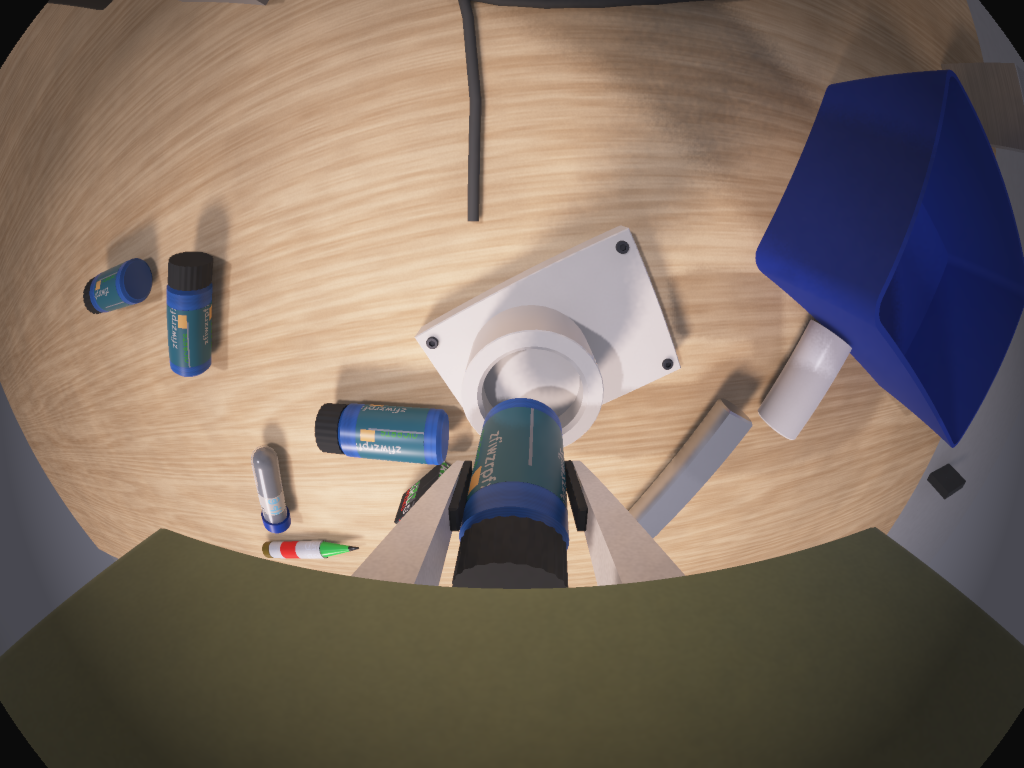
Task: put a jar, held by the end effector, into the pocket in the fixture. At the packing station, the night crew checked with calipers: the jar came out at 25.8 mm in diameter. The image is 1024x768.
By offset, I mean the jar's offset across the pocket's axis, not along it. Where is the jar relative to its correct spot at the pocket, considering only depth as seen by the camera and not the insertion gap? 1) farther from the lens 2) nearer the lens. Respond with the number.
1
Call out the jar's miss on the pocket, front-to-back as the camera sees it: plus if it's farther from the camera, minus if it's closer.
+6.9 mm
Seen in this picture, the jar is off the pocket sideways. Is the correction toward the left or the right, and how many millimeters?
Toward the right, 3.9 mm
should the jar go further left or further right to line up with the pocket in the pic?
further right
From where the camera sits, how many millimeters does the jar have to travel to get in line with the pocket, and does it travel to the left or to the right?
3.9 mm, to the right
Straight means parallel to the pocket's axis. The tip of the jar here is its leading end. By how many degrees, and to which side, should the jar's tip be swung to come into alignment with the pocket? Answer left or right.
3 degrees, left
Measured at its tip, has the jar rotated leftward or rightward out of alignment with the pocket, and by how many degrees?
Rightward, 3°
